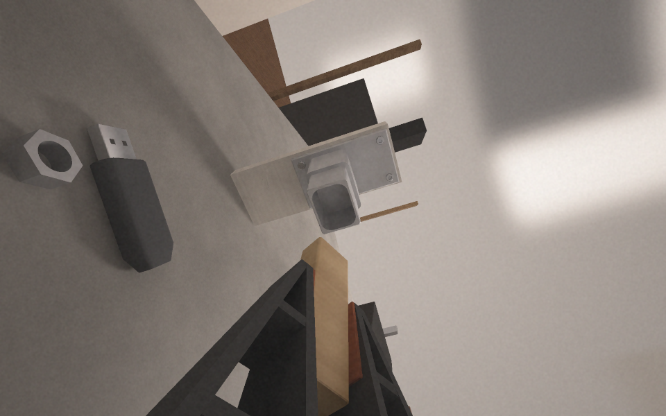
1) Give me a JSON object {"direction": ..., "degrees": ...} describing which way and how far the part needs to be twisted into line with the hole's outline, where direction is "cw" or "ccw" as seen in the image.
{"direction": "cw", "degrees": 26}
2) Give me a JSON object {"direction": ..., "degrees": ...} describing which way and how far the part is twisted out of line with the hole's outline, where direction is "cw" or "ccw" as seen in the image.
{"direction": "ccw", "degrees": 26}
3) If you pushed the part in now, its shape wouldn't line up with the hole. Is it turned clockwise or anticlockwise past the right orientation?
It's turned anticlockwise past it.
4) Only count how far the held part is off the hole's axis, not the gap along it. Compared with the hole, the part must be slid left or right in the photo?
Right
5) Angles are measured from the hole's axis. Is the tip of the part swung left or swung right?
It's swung right.
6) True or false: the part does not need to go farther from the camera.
True
